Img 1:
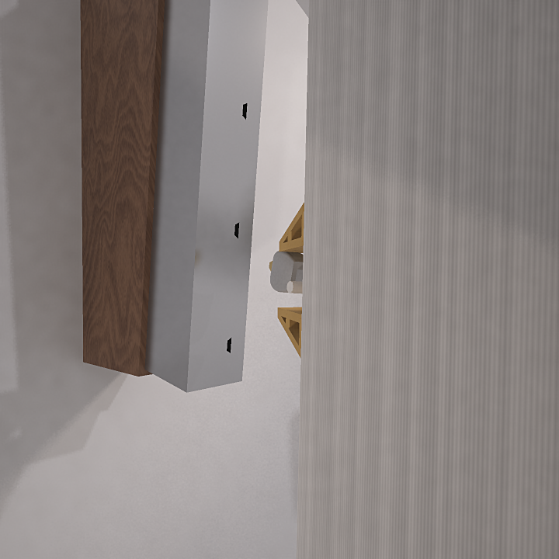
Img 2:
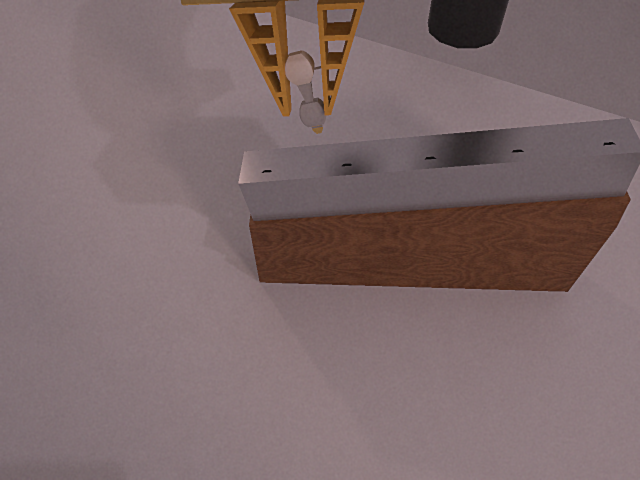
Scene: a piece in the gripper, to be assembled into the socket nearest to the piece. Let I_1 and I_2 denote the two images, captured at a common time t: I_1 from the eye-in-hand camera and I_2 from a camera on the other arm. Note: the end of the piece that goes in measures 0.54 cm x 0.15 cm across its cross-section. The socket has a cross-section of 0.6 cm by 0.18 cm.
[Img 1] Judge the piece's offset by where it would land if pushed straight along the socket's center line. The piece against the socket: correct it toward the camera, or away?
away
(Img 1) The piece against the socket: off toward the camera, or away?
toward the camera
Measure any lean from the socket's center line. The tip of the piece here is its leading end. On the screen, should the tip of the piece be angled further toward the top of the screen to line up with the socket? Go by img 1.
No
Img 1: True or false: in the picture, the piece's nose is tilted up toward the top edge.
True
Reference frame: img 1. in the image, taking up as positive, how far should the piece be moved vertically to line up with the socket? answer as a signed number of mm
+11.2 mm
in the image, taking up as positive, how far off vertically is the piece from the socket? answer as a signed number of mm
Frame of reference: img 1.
-11.2 mm
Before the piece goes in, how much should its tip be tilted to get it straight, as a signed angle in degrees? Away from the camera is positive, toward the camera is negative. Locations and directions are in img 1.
-13°
